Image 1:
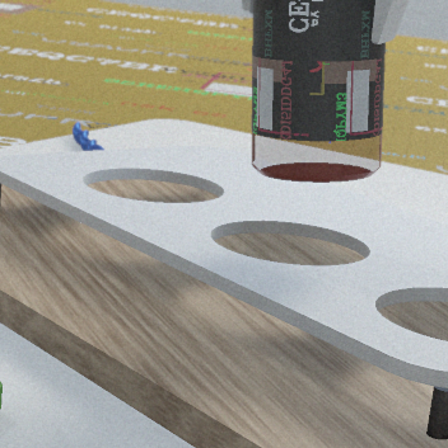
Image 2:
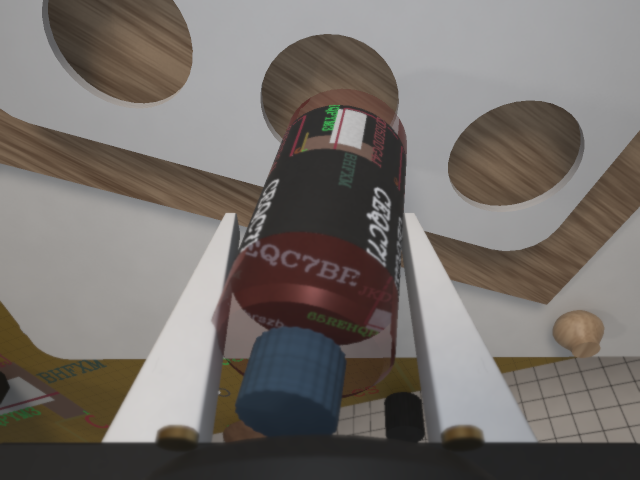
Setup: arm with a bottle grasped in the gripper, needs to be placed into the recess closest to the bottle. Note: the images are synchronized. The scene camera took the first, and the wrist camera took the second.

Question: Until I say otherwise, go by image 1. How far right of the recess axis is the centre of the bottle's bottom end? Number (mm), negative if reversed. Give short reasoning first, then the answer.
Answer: Leading end at [315, 172], recess at [290, 241]
Gap along the axis ≈ 20.8 mm
Pushed straight in, it lands at [306, 247]
Its miss has a component of 17.0 px right
Scale that way ≈ 3.72 px/mm
Offset = 17.0 / 3.72 = 4.6 mm
Final answer: 4.6
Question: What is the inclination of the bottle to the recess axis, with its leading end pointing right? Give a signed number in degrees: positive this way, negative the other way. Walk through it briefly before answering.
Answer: Leading end at [315, 172]
30 mm back along its center line: [318, 57]
If it were straight, that would be at [330, 58]
The difference has a component of 11.6 px left
At about 3.9 px/mm, that's 11.6 / 3.9 = 3.0 mm
Its rear end leans asin(3.0 / 30) = 6° that way, so its leading end points right
Final answer: 6
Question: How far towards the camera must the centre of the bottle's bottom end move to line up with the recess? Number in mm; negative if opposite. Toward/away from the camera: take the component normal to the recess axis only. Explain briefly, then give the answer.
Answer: Image 1: leading end at [315, 172], recess at [290, 241]
Image 2: leading end at [346, 141], recess at [329, 104]
Let g be the gap along the axis, d the offset away from image 1's camera, and s the offset to the right in image 1
s ≈ 4.6 mm
In image 1 it looks 19.1 mm out along the axis: 0.97 g + 0.26 d = 19.1
In image 2 it looks 9.7 mm out along the axis: 0.45 g - 0.73 d - 0.51 s = 9.7
Solving: g = 20.7 mm, d = -3.7 mm
Final answer: -3.7
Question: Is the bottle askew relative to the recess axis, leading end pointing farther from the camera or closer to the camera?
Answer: closer
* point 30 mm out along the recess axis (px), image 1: [303, 133]
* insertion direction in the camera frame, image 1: [-0.10, 0.95, 0.31]
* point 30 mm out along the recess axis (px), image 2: [324, 155]
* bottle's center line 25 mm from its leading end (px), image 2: [334, 195]
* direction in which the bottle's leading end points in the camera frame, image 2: [0.16, -0.68, 0.72]
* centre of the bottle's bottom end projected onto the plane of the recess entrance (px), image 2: [347, 107]
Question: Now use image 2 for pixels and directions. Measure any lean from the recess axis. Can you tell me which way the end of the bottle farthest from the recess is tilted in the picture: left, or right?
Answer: Left
